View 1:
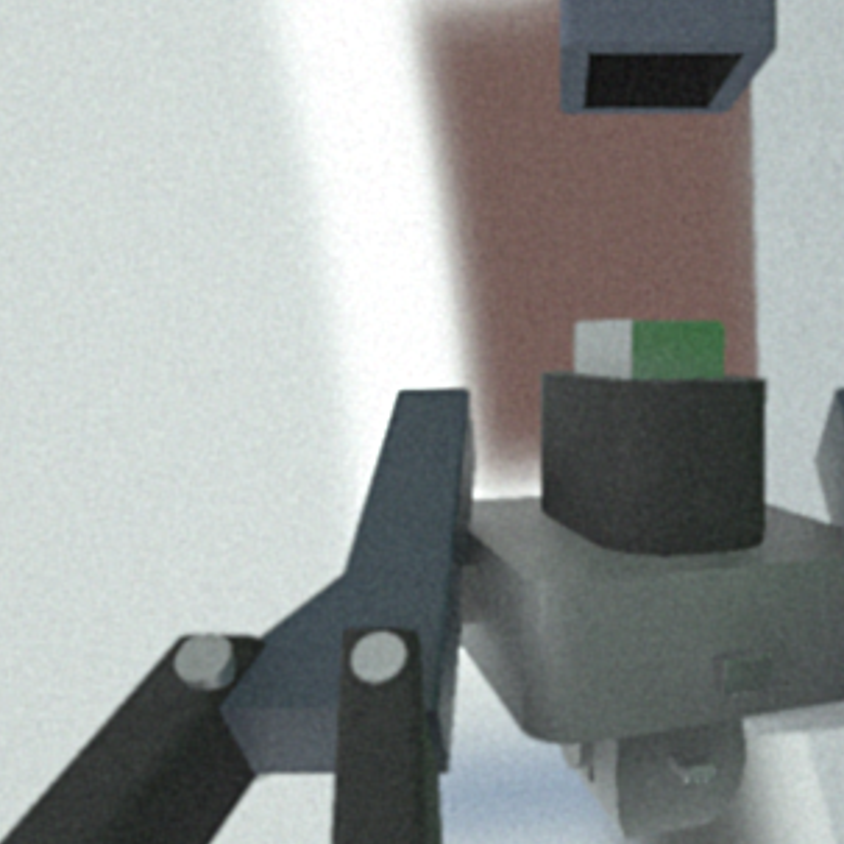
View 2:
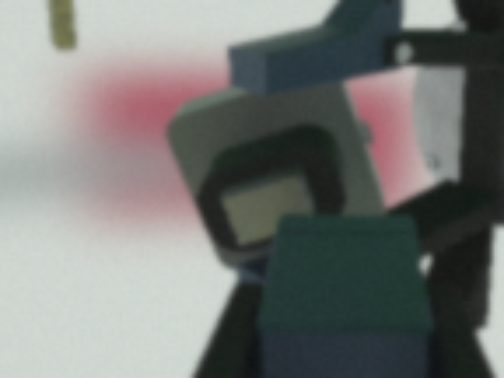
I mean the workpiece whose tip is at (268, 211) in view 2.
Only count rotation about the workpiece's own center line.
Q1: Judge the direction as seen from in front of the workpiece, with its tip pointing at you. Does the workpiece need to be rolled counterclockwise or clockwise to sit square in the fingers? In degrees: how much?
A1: clockwise, 19°
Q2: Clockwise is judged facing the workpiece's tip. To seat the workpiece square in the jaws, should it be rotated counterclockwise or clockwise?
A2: clockwise
